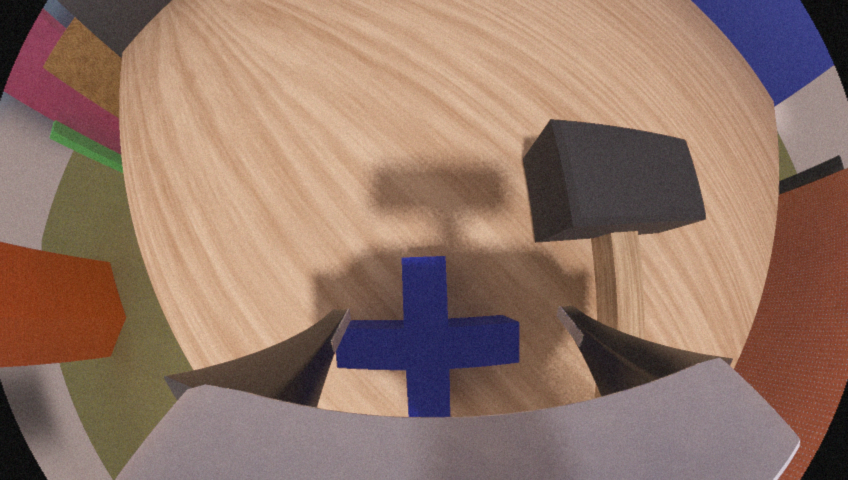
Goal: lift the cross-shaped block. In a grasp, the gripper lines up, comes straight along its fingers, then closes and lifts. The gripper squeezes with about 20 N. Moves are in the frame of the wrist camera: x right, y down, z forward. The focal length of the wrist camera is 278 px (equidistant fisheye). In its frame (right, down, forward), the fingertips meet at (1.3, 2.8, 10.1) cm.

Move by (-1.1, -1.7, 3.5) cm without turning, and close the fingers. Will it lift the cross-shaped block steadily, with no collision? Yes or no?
Yes

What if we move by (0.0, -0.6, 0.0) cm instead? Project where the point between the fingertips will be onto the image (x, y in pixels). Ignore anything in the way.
(457, 299)

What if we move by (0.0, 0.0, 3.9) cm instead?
(448, 295)

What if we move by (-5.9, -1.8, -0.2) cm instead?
(301, 267)

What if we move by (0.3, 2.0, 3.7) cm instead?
(453, 333)
